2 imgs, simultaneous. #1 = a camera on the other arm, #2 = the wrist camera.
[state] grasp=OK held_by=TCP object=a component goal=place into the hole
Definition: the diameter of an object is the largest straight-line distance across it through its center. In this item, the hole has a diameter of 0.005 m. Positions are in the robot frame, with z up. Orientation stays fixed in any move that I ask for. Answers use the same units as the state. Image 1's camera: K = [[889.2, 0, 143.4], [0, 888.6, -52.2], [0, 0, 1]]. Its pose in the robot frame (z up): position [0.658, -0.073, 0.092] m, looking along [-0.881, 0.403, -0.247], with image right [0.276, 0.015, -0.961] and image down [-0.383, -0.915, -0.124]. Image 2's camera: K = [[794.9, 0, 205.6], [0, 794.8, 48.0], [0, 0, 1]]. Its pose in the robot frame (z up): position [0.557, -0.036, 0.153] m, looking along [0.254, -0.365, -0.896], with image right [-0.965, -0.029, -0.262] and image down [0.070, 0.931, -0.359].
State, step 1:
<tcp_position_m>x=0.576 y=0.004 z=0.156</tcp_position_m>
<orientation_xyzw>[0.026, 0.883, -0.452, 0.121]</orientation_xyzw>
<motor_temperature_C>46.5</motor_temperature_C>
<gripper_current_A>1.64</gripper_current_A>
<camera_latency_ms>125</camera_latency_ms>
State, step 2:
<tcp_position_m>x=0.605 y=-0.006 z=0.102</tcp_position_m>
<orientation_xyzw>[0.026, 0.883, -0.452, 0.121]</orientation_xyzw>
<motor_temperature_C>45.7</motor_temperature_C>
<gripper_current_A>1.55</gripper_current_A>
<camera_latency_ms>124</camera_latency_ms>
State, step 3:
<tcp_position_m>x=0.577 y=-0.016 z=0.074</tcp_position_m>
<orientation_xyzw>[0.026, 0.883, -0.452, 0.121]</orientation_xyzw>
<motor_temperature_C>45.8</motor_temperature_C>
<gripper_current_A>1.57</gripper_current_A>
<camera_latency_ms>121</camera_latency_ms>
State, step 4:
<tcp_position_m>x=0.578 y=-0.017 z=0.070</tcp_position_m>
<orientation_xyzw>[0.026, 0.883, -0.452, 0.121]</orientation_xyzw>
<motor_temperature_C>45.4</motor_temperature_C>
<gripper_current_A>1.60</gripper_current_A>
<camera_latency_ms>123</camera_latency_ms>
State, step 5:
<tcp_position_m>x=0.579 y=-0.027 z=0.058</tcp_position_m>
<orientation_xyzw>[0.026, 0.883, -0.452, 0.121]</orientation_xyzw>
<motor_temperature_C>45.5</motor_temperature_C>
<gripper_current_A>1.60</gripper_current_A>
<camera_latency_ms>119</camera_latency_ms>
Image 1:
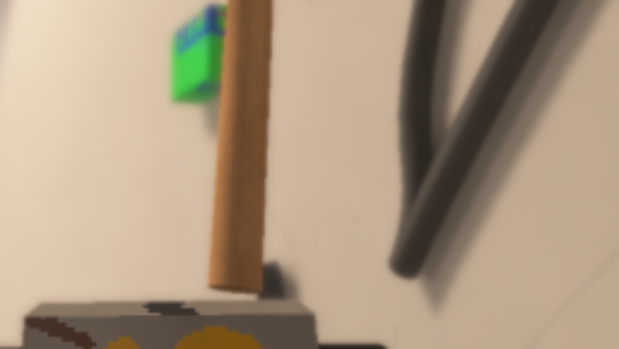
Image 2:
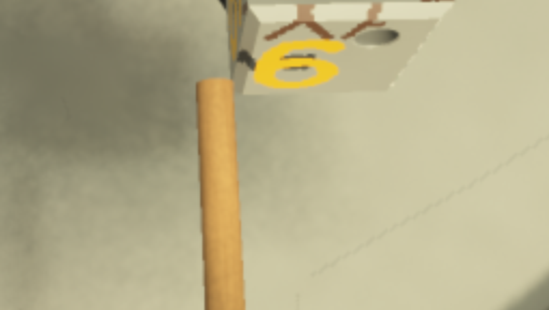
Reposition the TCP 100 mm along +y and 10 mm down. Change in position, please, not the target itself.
x=0.000 y=0.100 z=-0.010

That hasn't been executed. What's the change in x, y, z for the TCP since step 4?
x=0.001 y=-0.010 z=-0.012
